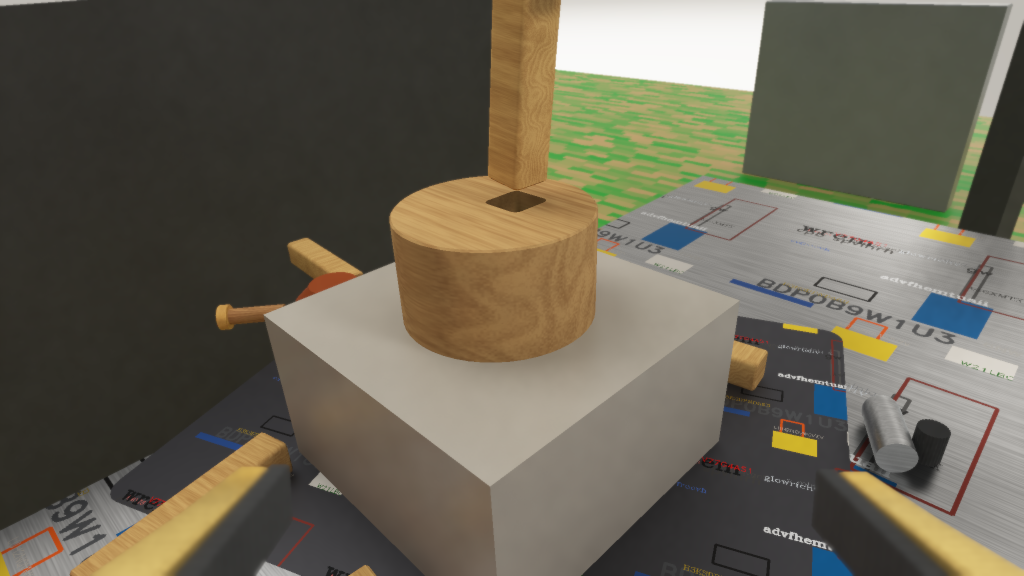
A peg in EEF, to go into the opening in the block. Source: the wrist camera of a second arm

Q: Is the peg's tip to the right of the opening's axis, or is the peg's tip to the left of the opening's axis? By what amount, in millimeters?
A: 1.2 mm right
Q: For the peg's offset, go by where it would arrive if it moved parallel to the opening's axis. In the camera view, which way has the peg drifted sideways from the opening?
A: To the right
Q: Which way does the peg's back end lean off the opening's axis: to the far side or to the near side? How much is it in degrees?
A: 5 degrees to the near side
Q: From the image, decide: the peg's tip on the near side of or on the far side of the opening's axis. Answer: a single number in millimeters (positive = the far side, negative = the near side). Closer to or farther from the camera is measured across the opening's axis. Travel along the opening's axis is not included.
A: 2.0
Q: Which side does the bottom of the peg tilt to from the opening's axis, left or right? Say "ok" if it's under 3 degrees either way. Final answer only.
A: left
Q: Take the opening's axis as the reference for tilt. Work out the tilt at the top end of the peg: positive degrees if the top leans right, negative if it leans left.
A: +5°
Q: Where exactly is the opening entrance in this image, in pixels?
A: (515, 201)
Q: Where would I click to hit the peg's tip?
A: (517, 179)
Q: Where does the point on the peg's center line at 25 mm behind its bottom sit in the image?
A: (519, 134)
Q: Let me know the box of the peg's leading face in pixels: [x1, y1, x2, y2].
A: [488, 167, 546, 191]
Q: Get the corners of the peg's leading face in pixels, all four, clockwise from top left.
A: (488, 177), (517, 167), (546, 180), (516, 191)
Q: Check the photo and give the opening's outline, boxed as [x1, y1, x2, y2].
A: [482, 189, 549, 213]
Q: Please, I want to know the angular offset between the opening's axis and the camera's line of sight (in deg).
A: 70
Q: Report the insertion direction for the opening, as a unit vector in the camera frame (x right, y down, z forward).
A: [0.04, 0.88, 0.47]
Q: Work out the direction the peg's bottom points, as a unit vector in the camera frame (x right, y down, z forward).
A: [-0.04, 0.83, 0.55]
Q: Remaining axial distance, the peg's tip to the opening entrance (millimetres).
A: 11.9 mm
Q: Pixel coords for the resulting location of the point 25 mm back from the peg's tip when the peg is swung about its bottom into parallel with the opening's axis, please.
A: (515, 133)
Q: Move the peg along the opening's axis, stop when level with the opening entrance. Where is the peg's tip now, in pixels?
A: (518, 199)
